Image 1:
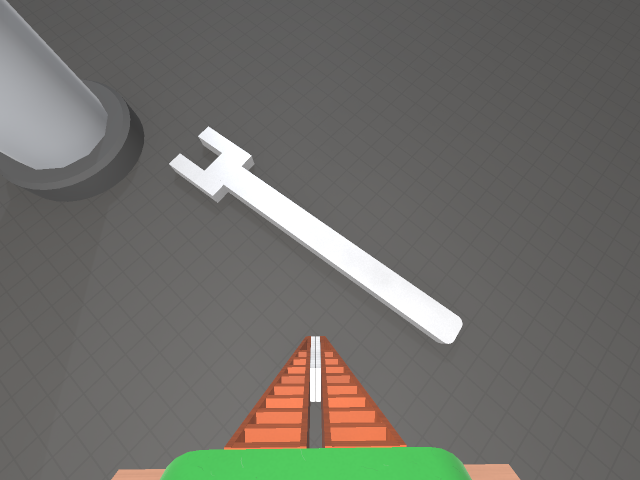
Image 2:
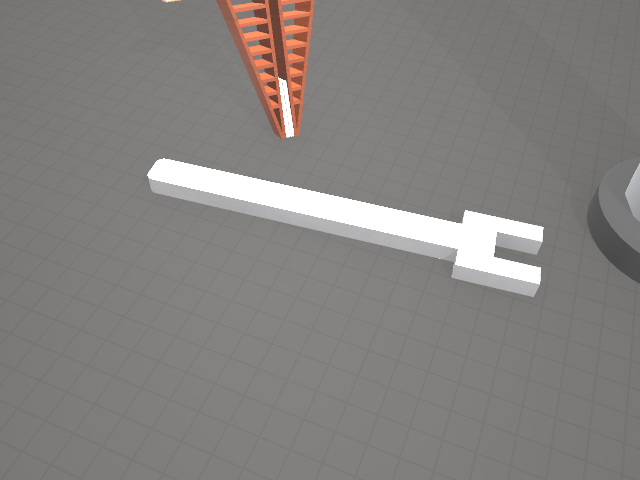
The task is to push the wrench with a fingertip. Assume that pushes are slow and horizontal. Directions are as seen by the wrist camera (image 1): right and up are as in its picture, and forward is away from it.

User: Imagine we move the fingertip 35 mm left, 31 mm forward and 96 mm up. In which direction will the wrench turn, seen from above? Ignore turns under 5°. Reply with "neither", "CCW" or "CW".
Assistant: CW
